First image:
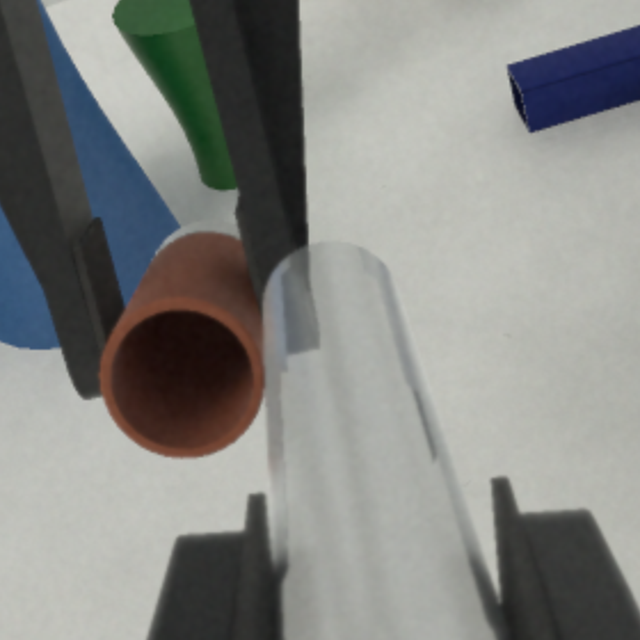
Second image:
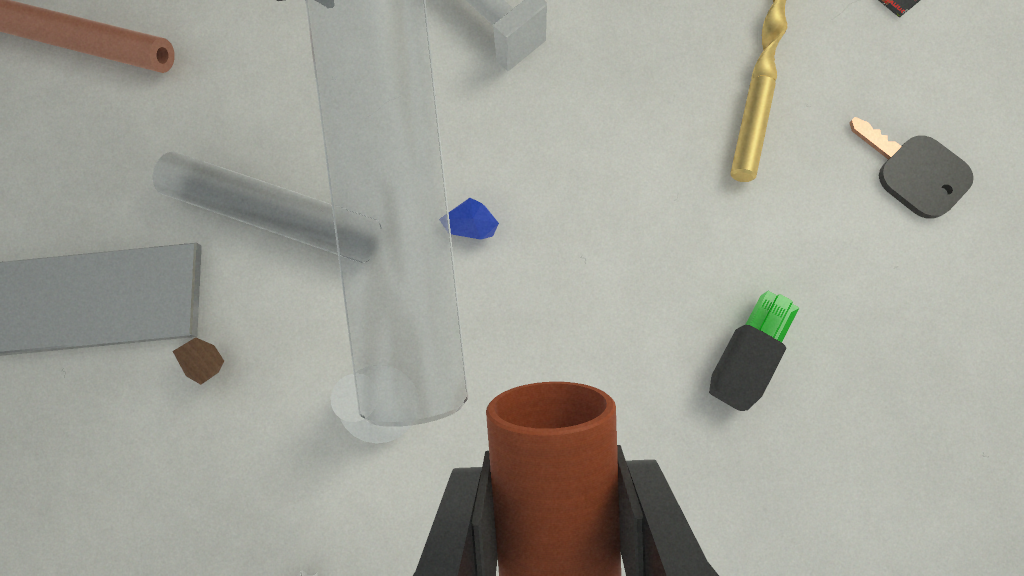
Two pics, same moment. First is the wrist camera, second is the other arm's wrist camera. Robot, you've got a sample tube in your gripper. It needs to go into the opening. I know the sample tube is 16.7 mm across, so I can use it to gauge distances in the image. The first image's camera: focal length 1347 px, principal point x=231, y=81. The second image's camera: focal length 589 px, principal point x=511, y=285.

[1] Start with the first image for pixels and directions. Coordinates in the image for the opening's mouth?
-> x=181, y=379
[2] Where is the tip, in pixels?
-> x=331, y=304
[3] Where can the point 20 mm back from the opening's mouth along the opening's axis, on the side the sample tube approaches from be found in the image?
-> x=162, y=438
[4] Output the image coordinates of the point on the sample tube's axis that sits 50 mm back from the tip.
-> x=366, y=506
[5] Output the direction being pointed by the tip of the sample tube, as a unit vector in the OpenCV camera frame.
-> [0.01, -0.19, 0.98]
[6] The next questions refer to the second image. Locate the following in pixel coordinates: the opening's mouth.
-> x=550, y=404
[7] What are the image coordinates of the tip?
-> x=415, y=409
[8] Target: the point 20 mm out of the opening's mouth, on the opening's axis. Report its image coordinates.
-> x=543, y=283
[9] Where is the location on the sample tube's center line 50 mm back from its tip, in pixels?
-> x=375, y=75
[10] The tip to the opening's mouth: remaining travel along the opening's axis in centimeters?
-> 0.27 cm
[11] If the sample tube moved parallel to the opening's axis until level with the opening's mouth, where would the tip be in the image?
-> x=416, y=425
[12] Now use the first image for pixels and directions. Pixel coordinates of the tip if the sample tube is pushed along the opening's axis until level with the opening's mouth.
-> x=331, y=298
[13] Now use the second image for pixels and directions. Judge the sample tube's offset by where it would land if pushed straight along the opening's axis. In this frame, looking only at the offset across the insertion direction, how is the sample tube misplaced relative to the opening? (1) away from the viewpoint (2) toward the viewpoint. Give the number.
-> 2
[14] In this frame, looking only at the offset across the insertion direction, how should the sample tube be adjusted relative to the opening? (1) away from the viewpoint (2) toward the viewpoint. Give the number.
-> 1
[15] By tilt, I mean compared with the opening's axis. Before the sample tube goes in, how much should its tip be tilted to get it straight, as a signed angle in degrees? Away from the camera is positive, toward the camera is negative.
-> +5°
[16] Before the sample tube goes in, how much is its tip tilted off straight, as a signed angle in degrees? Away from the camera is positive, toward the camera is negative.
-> -5°
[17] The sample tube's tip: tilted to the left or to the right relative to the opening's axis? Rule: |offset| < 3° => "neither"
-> neither
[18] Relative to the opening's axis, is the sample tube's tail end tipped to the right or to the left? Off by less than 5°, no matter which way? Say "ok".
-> ok
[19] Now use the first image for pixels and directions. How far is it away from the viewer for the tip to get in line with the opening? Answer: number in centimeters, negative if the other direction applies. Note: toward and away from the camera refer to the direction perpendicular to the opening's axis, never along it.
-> +1.39
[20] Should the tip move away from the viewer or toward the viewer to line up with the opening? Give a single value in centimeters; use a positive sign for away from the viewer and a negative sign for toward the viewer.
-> +1.39
